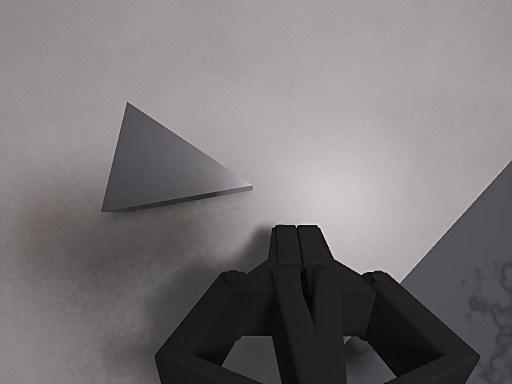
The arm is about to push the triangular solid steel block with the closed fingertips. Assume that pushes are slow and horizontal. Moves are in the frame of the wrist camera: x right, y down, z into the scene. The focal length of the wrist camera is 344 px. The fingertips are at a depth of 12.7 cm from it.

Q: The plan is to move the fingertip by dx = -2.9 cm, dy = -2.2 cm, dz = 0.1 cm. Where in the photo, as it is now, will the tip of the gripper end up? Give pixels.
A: [216, 188]

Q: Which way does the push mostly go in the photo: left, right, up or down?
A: left

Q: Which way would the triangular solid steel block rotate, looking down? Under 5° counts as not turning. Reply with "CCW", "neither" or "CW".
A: CCW
